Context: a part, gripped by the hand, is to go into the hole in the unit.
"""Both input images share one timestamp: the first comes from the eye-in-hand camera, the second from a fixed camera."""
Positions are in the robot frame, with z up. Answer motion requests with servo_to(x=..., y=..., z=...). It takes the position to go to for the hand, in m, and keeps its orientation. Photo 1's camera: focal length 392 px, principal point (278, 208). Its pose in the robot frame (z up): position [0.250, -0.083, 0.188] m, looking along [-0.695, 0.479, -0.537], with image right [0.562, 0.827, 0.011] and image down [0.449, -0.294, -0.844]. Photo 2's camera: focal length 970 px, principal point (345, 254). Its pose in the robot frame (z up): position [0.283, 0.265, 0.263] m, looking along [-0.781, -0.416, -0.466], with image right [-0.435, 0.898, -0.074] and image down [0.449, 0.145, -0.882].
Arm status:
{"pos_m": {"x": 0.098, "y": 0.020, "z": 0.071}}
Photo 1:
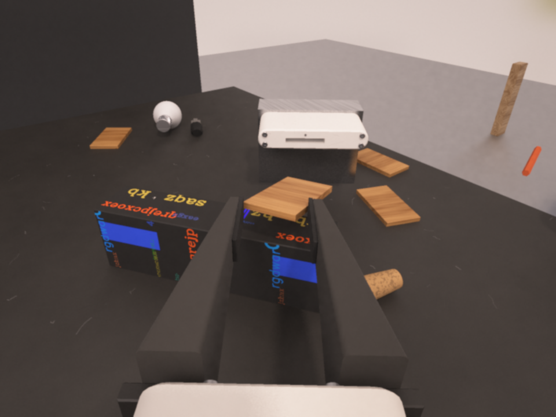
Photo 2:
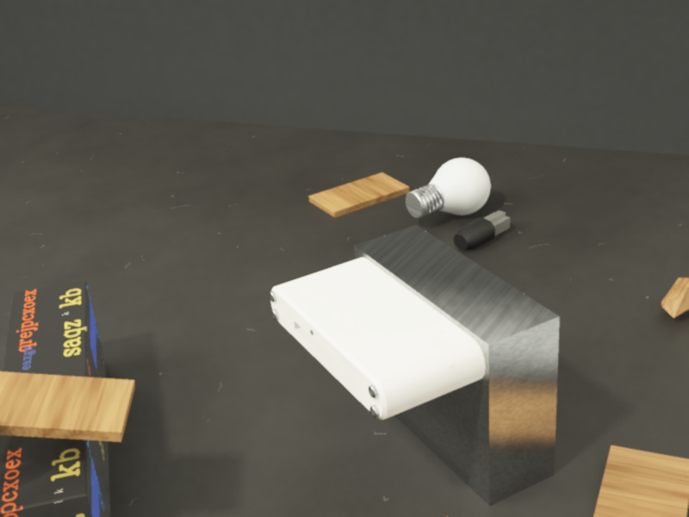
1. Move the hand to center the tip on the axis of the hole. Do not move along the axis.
servo_to(x=0.099, y=0.021, z=0.071)
